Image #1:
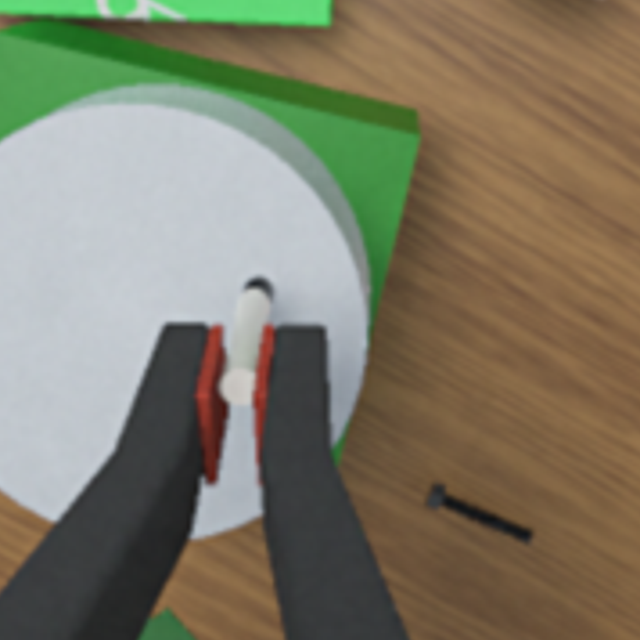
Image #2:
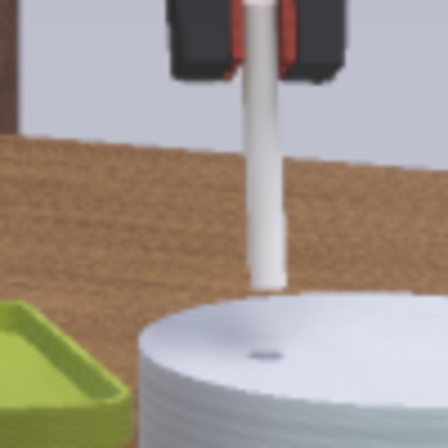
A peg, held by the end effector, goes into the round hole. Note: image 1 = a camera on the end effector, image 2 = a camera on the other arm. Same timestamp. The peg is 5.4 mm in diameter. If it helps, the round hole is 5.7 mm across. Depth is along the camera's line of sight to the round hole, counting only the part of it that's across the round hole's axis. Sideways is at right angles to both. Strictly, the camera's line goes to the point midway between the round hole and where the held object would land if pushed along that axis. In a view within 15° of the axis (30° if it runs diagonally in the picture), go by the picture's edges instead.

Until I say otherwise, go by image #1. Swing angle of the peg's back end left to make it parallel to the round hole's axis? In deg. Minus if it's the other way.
3
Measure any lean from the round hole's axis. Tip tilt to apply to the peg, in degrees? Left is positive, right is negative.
-3°
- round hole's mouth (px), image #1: (259, 292)
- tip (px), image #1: (253, 304)
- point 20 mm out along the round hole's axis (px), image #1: (247, 323)
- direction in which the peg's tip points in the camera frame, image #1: [-0.04, -0.29, 0.96]
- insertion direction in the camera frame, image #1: [0.02, -0.29, 0.96]
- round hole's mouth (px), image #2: (267, 355)
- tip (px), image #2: (268, 286)
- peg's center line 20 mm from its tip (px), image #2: (263, 155)
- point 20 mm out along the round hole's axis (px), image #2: (270, 227)
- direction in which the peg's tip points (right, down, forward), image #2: [0.02, 0.96, 0.28]
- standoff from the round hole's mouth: 11.1 mm
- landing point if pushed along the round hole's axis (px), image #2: (266, 356)
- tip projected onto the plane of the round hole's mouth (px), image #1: (260, 288)
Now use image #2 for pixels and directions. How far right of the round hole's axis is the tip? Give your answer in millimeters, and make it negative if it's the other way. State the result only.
-0.1
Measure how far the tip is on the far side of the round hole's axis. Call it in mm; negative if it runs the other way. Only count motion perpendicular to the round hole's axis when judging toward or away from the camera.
-0.8
